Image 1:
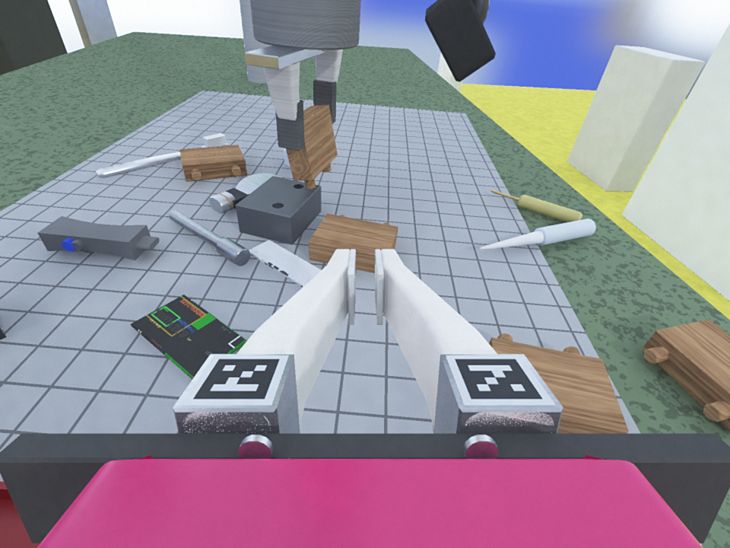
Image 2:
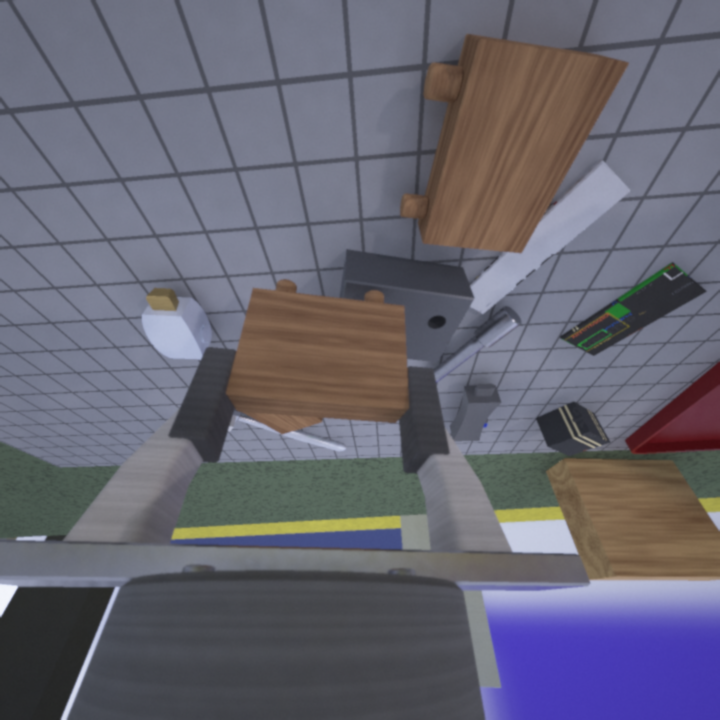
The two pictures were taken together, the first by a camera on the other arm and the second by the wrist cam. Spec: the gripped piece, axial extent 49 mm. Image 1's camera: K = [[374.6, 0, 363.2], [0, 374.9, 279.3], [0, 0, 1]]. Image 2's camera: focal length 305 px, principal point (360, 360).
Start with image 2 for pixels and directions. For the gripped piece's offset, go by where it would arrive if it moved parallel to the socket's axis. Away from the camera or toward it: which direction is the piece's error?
Toward the camera.

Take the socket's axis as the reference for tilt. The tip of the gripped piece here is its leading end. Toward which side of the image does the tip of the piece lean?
Right

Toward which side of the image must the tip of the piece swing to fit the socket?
Left

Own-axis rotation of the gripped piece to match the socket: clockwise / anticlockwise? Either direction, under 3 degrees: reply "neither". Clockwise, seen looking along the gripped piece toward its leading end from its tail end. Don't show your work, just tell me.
neither

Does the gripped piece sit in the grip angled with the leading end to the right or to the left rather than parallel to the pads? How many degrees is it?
0 degrees

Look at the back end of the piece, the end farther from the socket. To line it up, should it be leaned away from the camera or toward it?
Toward it

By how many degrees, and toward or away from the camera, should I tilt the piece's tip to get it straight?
11 degrees, away from the camera.
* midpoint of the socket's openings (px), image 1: (288, 195)
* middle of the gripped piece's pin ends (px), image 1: (319, 178)
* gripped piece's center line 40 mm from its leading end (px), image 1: (308, 126)
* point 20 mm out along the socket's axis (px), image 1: (287, 169)
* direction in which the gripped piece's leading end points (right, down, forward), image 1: [0.13, 0.81, 0.58]
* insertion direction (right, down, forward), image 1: [-0.07, 0.77, 0.63]
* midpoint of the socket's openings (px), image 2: (399, 317)
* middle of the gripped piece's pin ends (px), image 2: (331, 290)
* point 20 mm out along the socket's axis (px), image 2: (404, 351)
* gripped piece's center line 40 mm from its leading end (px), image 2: (322, 384)
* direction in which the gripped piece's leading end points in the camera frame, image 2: [0.03, -0.88, 0.47]
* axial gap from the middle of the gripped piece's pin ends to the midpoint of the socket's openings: 3 mm
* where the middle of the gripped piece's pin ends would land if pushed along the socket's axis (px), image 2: (331, 286)
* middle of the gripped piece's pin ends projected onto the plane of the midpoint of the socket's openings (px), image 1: (319, 182)

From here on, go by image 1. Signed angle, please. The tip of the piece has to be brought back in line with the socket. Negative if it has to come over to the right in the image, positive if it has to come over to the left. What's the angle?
11°

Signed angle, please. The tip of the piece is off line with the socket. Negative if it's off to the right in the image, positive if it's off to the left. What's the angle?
-11°
